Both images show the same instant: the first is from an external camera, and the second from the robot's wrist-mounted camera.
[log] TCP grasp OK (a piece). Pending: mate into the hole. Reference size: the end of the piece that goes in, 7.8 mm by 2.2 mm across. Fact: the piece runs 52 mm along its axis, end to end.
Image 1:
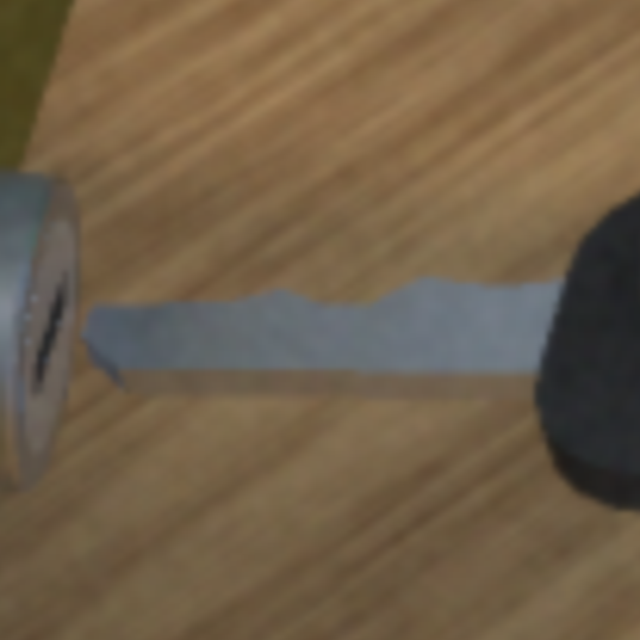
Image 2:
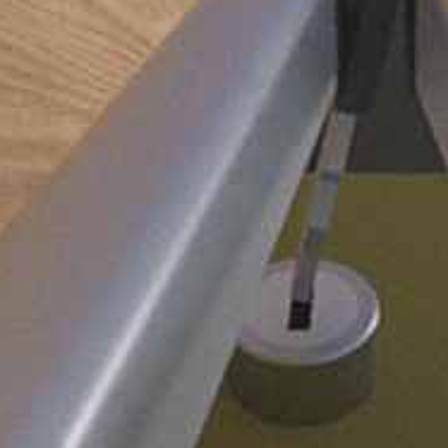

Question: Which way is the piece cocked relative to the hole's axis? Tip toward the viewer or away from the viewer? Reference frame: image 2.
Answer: toward
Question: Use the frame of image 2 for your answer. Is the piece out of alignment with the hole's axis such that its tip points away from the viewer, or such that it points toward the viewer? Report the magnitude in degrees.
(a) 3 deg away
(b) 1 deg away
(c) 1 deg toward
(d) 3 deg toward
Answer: d
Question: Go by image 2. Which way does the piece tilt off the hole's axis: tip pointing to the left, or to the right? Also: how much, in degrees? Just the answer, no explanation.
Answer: left, 13 deg
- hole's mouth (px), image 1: (49, 335)
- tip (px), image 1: (91, 333)
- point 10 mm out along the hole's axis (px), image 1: (218, 356)
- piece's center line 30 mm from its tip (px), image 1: (589, 338)
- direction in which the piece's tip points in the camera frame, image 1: [-0.94, -0.03, 0.33]
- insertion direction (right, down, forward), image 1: [-0.98, -0.13, 0.13]
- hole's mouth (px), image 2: (301, 306)
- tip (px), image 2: (300, 294)
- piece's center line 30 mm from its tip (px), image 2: (352, 73)
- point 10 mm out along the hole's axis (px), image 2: (298, 239)
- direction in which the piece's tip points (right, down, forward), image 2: [-0.22, 0.91, 0.36]
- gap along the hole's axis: 2.4 mm
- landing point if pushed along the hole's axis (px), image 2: (300, 310)
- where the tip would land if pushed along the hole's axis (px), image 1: (51, 328)
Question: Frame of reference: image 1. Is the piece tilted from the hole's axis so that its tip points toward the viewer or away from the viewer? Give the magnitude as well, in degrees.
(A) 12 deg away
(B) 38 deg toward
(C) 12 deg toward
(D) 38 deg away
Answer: A
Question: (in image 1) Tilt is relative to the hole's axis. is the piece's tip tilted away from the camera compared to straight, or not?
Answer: yes
